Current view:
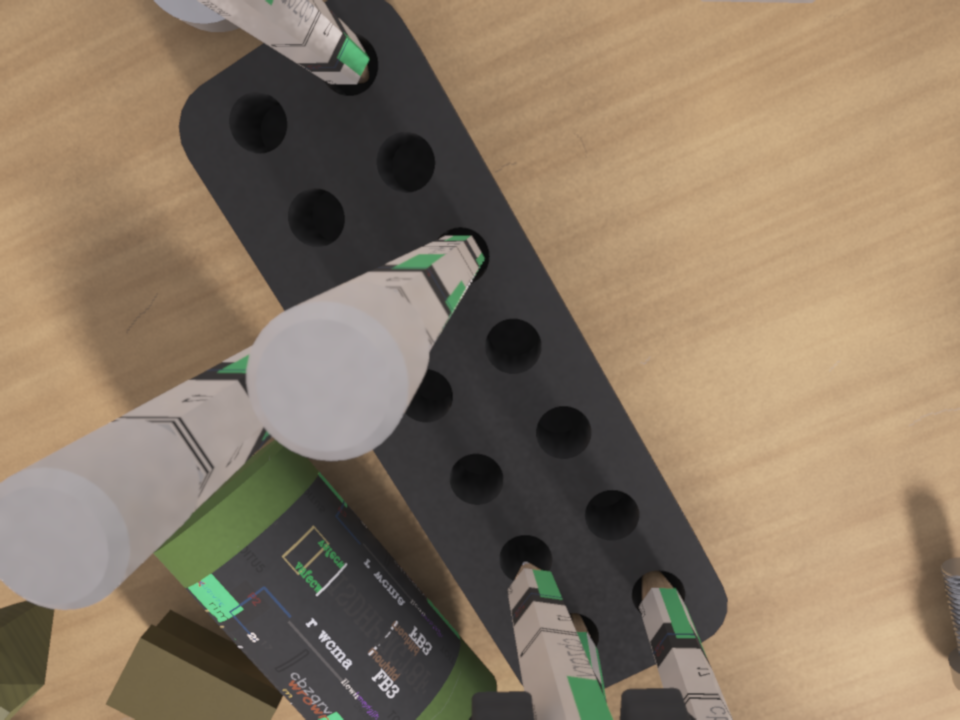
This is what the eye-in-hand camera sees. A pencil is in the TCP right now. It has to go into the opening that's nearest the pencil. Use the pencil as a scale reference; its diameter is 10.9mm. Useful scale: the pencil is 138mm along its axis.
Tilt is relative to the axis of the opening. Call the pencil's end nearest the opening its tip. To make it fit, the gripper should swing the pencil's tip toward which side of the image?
Right
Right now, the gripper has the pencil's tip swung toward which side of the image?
Left
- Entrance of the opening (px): (525, 559)
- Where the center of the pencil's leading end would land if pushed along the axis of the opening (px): (525, 557)
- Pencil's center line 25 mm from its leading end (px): (534, 592)
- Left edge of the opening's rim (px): (499, 559)
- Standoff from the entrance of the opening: 3.2 mm
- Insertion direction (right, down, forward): [0.05, -0.21, 0.98]
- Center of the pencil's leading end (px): (525, 564)
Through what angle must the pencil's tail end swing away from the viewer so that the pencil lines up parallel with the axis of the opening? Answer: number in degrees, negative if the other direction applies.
+14.3
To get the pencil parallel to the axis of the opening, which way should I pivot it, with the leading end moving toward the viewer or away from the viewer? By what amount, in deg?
14.3° toward
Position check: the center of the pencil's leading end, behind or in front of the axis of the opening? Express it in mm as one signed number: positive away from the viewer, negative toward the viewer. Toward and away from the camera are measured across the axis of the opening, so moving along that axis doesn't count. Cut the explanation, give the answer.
-0.5
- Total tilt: 14.7°
